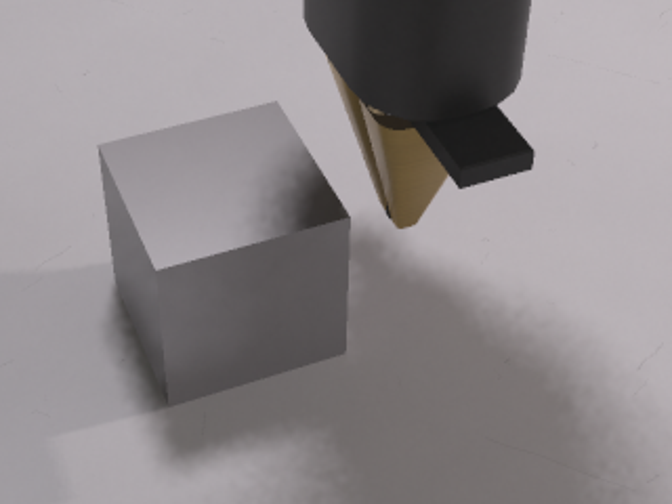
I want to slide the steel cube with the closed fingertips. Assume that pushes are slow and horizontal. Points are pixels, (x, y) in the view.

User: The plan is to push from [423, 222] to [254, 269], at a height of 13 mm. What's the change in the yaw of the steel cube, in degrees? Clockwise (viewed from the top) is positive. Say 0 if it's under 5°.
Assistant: 0

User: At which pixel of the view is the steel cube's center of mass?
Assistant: [224, 251]

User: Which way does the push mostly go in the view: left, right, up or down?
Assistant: left
